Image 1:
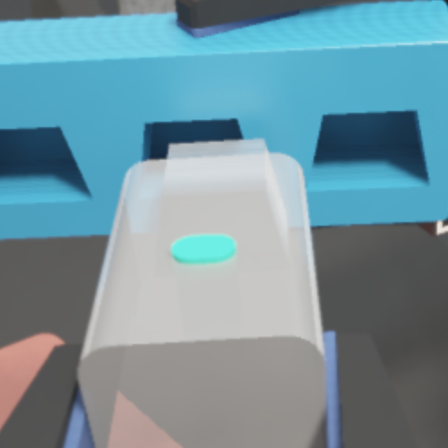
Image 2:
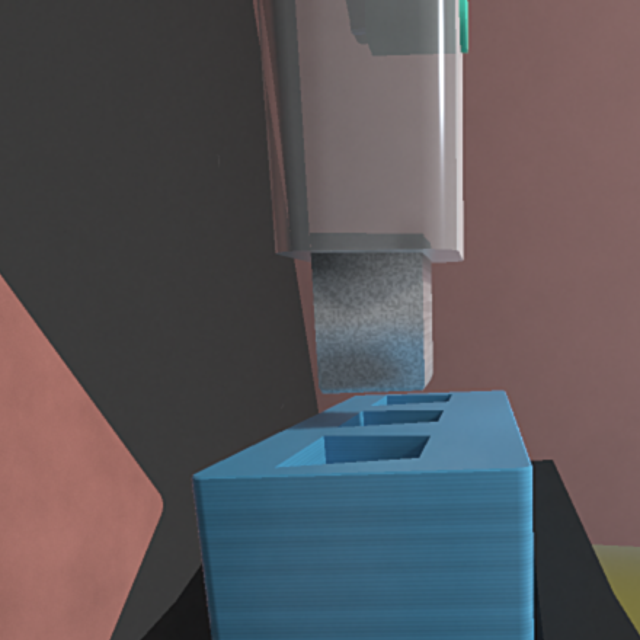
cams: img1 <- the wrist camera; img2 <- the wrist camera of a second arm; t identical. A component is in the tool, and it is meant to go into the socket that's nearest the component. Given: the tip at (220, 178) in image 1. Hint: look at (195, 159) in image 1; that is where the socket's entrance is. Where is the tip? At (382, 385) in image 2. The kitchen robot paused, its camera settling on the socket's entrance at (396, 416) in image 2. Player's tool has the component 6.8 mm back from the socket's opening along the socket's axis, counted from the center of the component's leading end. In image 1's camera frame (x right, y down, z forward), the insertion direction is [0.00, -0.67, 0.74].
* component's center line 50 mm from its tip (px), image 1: (214, 301)
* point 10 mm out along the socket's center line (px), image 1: (191, 179)
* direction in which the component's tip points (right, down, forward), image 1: [-0.03, -0.65, 0.76]
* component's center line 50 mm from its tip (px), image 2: (371, 88)
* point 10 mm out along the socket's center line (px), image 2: (393, 366)
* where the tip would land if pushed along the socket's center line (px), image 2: (384, 420)
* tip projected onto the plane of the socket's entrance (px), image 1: (222, 164)
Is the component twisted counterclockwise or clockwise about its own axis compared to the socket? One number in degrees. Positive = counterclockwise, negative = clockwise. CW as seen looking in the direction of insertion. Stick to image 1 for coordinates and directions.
0
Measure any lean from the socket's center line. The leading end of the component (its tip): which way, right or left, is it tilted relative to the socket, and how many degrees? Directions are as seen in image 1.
Left, 2°
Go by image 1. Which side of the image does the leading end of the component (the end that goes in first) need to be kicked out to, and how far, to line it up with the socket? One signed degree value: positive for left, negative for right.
-2°
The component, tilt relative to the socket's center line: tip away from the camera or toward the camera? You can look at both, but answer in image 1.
away
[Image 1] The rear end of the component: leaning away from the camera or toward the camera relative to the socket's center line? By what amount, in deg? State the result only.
toward, 2°
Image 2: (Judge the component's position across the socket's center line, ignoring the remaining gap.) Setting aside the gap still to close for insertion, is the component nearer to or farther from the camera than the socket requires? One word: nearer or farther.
nearer
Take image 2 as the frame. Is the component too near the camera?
Yes
